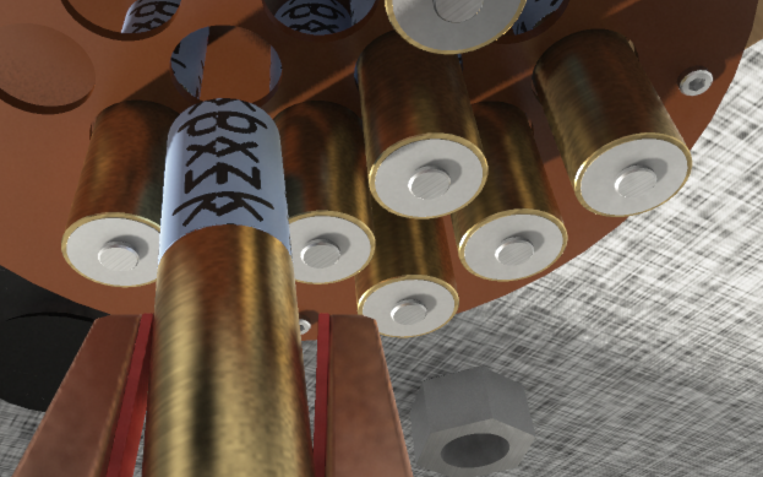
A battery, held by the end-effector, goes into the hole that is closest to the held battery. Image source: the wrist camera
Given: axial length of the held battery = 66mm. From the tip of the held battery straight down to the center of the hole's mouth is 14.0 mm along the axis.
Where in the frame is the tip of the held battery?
(224, 142)
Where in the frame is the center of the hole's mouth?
(226, 71)
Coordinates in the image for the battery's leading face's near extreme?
(228, 96)
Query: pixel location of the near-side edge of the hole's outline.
(230, 25)
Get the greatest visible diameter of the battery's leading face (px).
112 px
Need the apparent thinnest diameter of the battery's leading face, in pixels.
87 px
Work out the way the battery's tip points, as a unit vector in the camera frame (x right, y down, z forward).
[-0.14, -0.59, 0.79]
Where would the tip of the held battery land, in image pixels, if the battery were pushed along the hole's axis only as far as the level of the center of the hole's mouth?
(229, 89)
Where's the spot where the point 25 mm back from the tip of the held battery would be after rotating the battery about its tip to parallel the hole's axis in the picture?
(213, 260)
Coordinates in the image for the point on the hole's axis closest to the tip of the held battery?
(220, 124)
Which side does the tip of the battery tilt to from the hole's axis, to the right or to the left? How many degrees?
Left, 4 deg
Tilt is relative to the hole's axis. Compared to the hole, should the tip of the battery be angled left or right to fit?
Right.
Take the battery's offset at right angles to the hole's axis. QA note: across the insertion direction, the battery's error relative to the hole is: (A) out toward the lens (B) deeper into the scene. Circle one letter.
B
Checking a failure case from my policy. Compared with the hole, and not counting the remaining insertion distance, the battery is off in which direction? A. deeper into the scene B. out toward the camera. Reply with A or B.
A
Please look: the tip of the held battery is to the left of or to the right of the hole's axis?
Right
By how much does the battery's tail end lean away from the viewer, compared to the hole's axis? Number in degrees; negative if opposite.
-4
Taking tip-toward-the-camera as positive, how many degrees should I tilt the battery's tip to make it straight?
4 degrees
